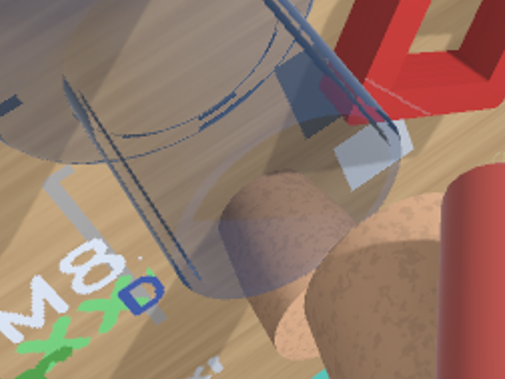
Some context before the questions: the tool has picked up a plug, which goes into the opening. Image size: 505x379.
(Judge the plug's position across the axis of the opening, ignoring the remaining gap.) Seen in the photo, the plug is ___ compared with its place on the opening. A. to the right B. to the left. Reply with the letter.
A

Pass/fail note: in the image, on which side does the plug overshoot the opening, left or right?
Right

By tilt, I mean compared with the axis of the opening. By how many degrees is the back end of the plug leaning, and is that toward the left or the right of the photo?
2°, toward the left.

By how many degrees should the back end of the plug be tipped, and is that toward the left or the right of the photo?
2°, toward the right.

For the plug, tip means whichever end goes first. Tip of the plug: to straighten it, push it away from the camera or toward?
Toward

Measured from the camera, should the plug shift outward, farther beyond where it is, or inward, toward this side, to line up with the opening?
Outward

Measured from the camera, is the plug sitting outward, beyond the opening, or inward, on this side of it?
Inward

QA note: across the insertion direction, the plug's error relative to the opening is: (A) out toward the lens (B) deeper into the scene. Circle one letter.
A
